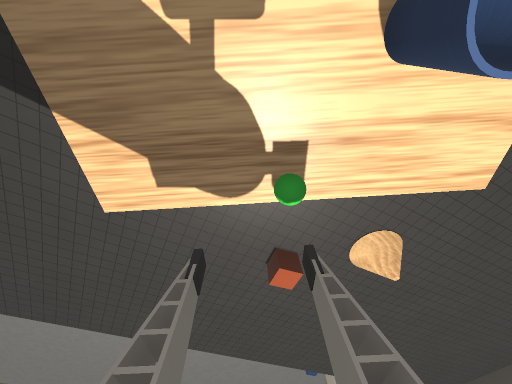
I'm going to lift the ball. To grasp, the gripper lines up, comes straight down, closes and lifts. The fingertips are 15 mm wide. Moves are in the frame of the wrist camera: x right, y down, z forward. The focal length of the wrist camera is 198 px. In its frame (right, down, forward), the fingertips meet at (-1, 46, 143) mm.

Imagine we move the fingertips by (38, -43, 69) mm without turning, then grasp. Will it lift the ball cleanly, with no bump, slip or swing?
Yes

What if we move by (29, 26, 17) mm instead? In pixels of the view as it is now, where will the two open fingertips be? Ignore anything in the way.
(246, 282) and (333, 278)

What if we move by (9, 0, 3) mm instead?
(217, 255) and (313, 252)

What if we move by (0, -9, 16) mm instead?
(209, 239) and (298, 236)

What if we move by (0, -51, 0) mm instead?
(204, 186) and (302, 183)

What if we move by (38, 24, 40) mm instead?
(257, 269) and (334, 266)

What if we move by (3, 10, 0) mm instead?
(208, 271) and (306, 267)

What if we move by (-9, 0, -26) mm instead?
(178, 271) and (298, 267)

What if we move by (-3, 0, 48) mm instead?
(214, 240) and (288, 238)
